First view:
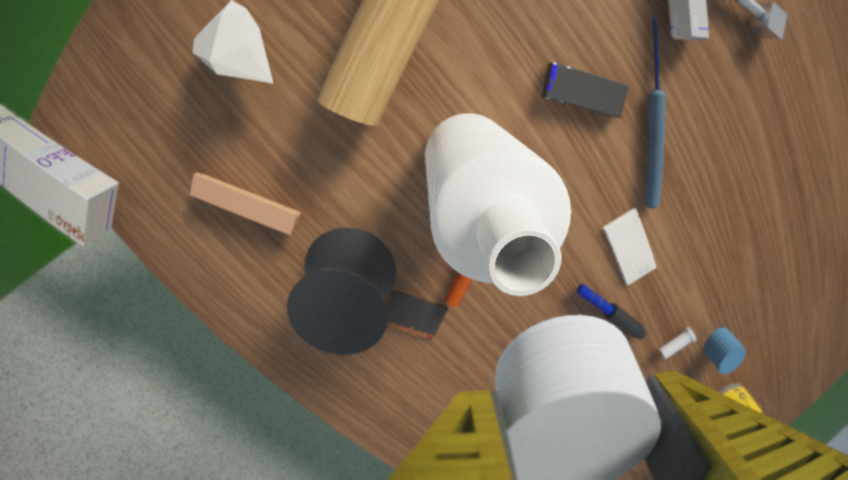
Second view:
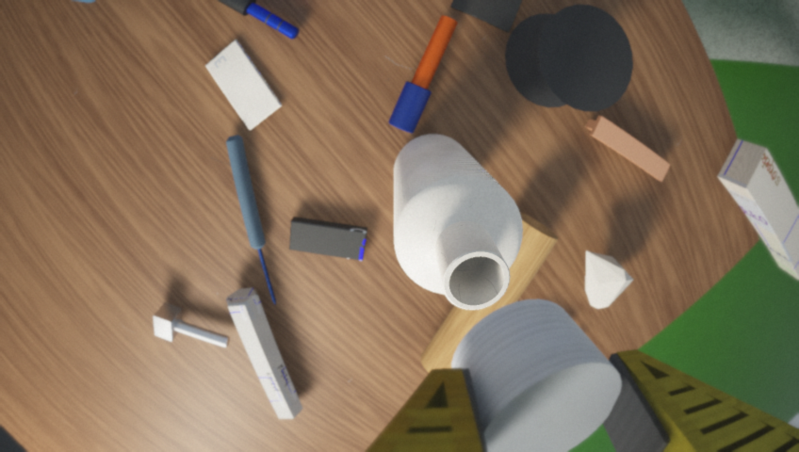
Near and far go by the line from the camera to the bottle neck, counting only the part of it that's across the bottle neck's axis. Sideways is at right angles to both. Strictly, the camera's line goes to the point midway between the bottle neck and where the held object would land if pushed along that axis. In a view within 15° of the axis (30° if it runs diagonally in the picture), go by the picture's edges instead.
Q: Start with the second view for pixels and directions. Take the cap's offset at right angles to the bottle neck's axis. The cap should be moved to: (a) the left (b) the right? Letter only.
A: a
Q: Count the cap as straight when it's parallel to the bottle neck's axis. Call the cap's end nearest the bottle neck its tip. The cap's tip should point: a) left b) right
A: b
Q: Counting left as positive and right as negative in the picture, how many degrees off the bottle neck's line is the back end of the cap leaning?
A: -7.0°
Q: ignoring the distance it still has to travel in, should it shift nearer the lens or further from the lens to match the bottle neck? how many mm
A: further from the lens, 3 mm
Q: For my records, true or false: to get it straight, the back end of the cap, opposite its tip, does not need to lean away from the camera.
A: True
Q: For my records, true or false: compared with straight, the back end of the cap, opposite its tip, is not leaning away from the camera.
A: False
